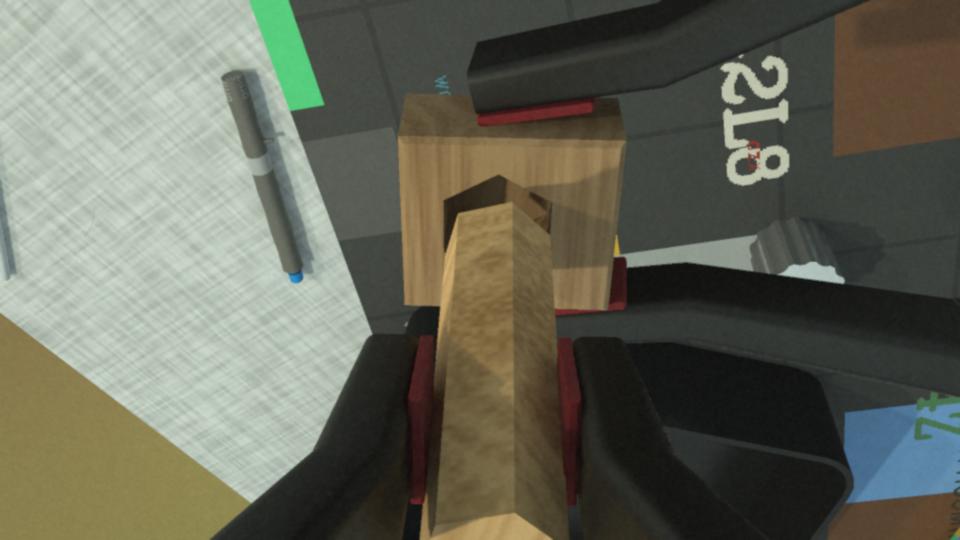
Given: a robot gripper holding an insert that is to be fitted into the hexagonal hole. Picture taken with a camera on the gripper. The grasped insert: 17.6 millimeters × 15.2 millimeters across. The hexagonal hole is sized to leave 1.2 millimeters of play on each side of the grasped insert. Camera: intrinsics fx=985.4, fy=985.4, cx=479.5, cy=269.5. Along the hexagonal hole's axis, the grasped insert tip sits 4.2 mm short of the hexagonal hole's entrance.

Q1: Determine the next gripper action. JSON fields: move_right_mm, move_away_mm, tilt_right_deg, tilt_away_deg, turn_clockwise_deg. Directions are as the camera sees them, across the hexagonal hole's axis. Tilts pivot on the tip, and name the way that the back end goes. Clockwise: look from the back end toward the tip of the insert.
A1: {"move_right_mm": -0.1, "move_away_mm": -0.8, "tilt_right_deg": 0, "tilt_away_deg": 0, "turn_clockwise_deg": -14}
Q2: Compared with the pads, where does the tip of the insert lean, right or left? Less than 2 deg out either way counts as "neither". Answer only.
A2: neither
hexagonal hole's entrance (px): [497, 227]
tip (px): [497, 246]
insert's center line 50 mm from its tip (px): [493, 480]
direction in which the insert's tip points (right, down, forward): [0.02, -0.59, 0.81]
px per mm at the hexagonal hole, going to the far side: 5.1
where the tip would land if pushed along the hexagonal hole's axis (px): [497, 231]
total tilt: 0 deg
